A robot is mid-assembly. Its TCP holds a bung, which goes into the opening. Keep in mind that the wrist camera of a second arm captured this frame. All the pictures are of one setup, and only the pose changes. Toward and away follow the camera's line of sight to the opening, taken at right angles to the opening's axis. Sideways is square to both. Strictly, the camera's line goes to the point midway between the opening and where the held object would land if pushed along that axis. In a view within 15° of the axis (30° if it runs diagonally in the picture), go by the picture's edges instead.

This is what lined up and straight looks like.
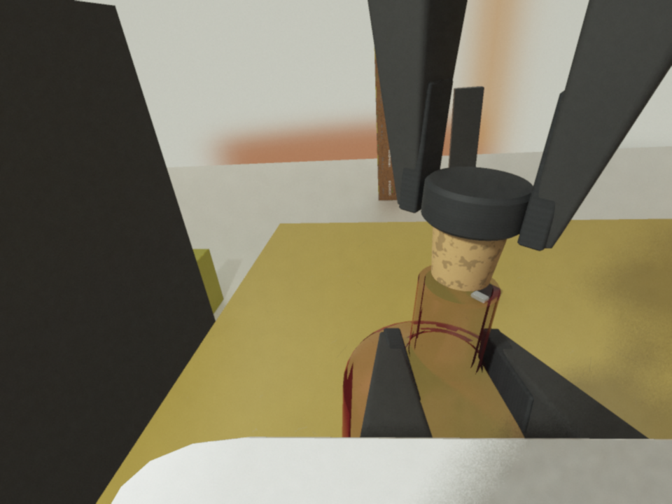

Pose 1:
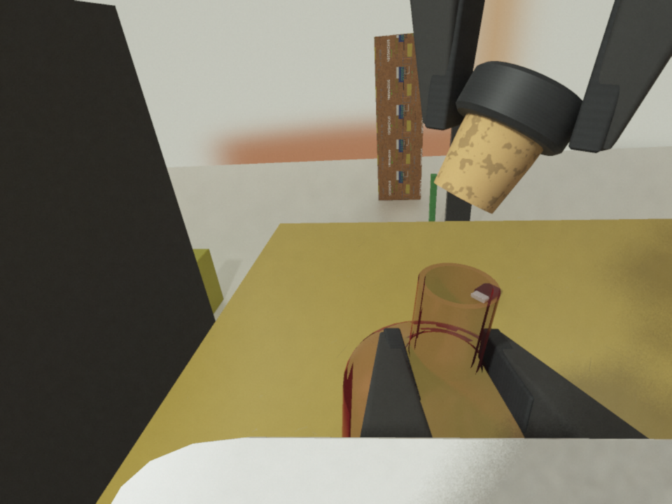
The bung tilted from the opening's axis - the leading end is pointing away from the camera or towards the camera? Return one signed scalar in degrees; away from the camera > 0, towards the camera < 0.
-18.0
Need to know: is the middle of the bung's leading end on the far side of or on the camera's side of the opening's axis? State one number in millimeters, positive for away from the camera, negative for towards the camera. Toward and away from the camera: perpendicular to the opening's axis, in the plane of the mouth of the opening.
-2.5
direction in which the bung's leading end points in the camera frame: [-0.44, 0.84, 0.32]

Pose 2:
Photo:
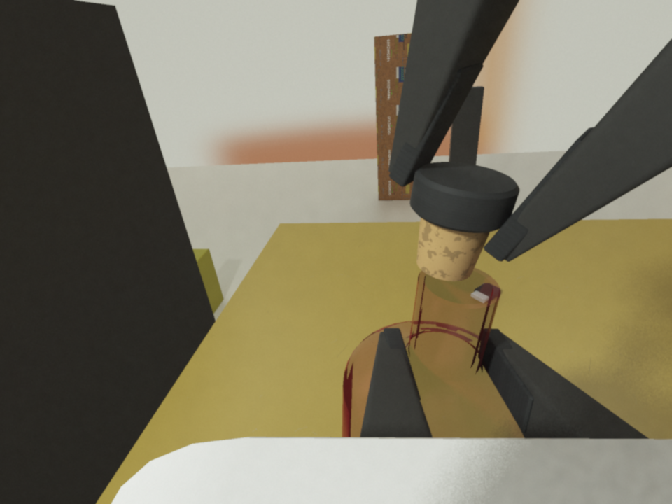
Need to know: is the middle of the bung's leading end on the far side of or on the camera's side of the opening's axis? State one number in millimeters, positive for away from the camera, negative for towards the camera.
3.4
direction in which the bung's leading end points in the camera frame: [-0.06, 0.86, 0.51]

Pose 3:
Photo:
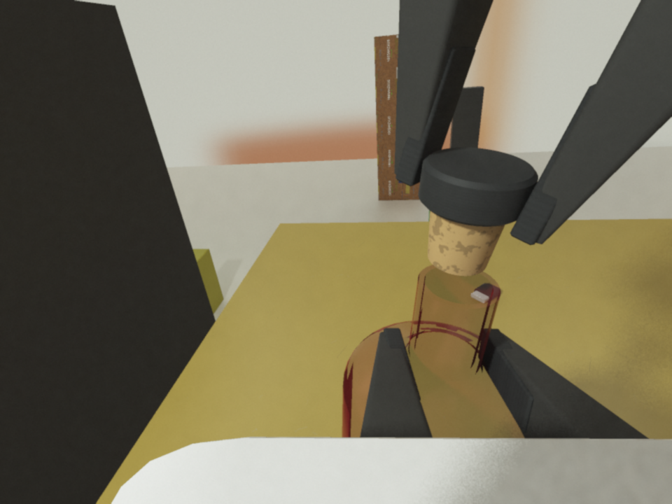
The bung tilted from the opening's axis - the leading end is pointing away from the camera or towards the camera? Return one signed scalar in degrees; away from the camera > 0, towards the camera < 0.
3.9
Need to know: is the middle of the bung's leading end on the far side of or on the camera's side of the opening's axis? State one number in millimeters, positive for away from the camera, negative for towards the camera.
0.6
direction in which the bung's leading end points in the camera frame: [-0.01, 0.83, 0.56]

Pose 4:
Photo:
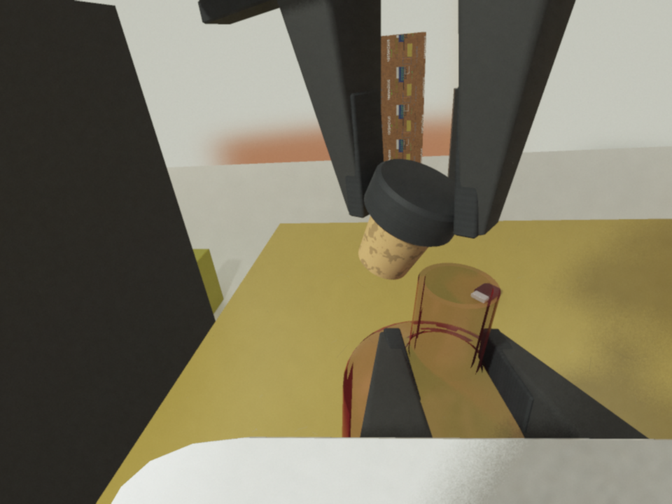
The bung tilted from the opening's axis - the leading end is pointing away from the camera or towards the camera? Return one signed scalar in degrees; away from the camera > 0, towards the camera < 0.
7.2
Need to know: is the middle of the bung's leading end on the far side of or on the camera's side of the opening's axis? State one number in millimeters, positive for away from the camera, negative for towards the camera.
2.1
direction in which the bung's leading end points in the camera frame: [-0.30, 0.70, 0.64]

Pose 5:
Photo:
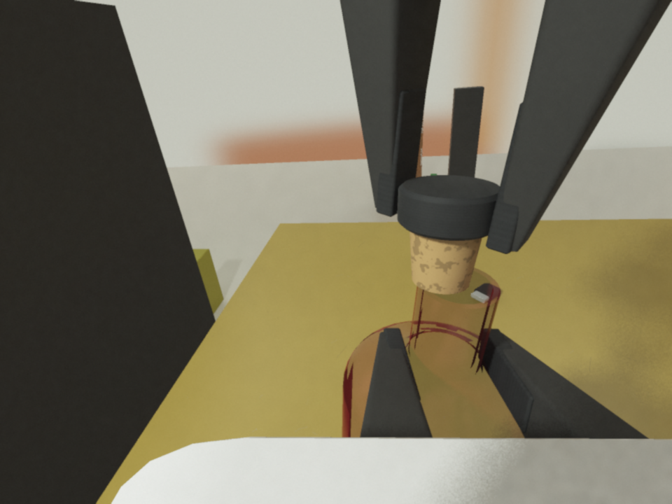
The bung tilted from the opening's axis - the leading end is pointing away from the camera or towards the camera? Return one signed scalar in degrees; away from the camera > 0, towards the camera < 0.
-4.4
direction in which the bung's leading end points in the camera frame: [0.03, 0.91, 0.42]

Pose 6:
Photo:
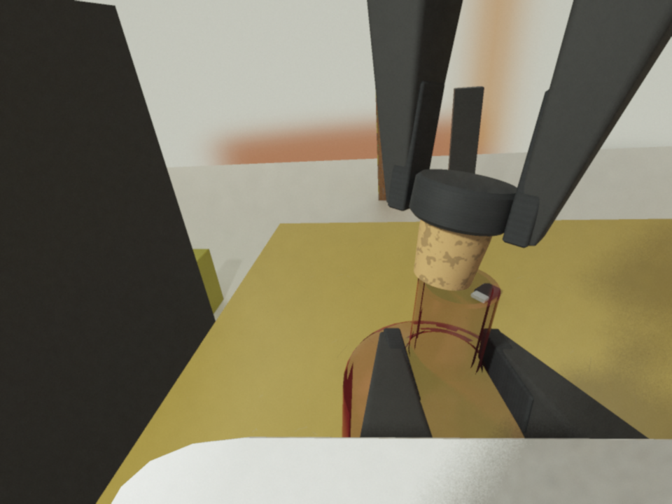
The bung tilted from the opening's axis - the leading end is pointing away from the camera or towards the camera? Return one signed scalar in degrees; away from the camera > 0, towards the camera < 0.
-7.7
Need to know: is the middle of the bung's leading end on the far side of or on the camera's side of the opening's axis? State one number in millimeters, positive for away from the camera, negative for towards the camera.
-2.0
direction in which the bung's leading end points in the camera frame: [-0.12, 0.90, 0.41]

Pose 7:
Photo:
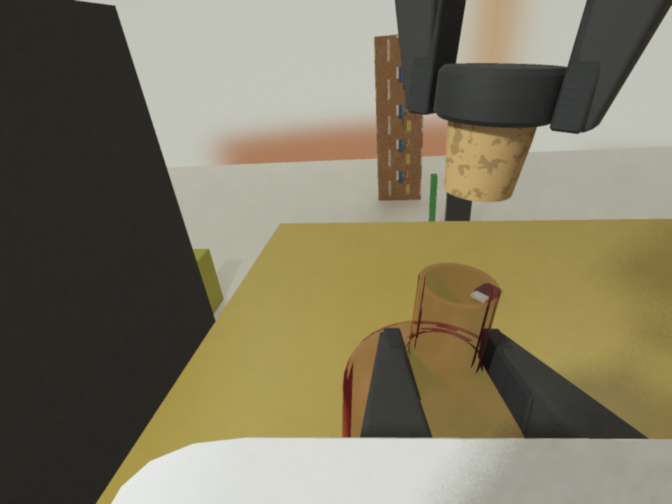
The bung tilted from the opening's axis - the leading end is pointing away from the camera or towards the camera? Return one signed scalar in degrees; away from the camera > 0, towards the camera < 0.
0.0
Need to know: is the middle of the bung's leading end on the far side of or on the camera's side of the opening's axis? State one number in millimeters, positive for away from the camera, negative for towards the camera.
0.0
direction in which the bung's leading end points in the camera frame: [0.00, 0.87, 0.50]
